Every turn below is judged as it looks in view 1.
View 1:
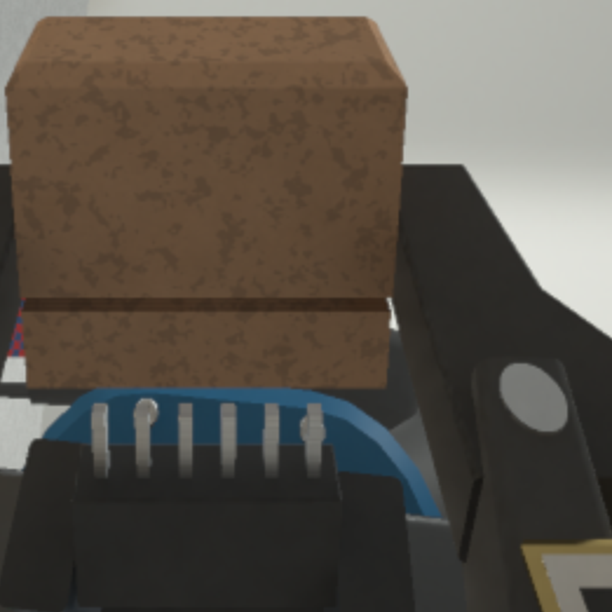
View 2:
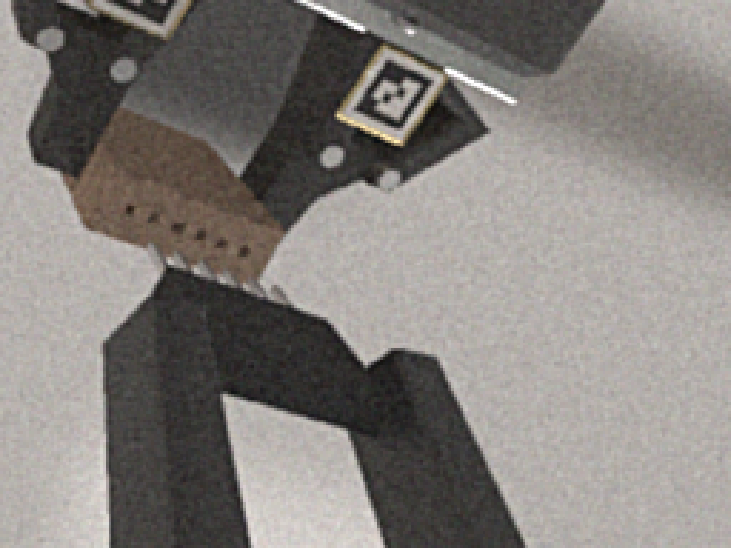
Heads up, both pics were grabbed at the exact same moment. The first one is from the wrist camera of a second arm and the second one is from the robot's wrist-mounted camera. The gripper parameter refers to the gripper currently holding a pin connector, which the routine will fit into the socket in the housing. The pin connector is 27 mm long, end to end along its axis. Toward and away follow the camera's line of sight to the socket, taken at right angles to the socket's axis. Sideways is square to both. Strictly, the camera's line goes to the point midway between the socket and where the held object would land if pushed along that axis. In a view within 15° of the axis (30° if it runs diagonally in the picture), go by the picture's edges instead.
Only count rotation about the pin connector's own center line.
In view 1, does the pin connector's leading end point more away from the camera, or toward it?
Toward

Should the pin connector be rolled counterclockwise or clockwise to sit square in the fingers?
Clockwise

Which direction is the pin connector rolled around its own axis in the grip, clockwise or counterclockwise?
Counterclockwise
